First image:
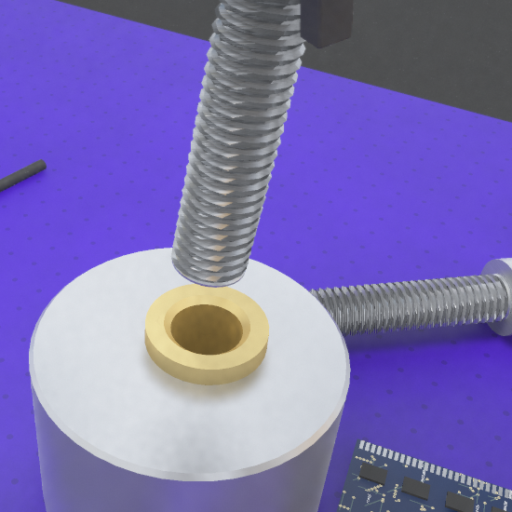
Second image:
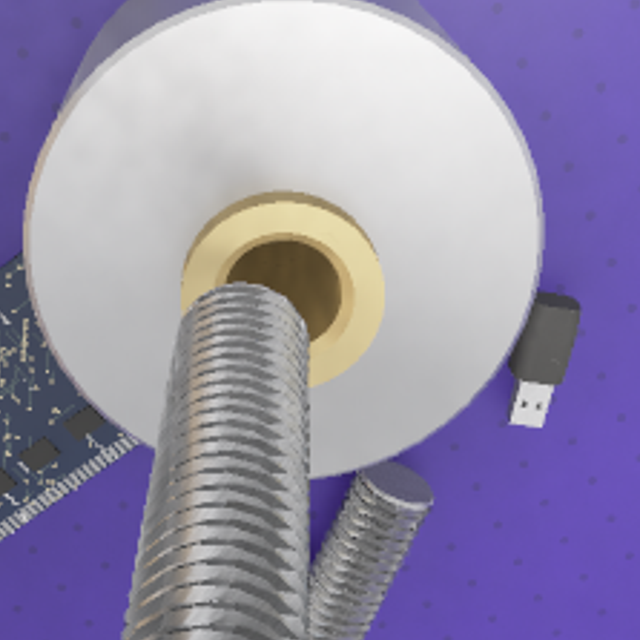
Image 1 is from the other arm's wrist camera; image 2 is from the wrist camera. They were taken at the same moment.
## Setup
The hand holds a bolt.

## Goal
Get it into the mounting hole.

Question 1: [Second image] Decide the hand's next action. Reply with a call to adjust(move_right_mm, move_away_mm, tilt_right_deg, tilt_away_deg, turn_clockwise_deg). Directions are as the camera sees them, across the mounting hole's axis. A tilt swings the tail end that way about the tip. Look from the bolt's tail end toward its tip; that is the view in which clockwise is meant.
adjust(7.1, 7.3, 4, -5, 0)
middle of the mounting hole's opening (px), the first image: [207, 323]
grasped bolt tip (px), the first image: [208, 263]
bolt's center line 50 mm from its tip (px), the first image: [247, 86]
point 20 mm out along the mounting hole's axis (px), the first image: [211, 270]
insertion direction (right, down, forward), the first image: [-0.03, 0.79, 0.61]
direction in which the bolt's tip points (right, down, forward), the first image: [-0.13, 0.78, 0.61]
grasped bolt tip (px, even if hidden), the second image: [242, 338]
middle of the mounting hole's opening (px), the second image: [283, 300]
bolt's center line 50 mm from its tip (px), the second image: [224, 554]
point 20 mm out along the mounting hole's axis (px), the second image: [289, 348]
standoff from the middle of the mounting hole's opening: 30 mm
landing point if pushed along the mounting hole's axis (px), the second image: [239, 264]
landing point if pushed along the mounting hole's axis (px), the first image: [201, 348]
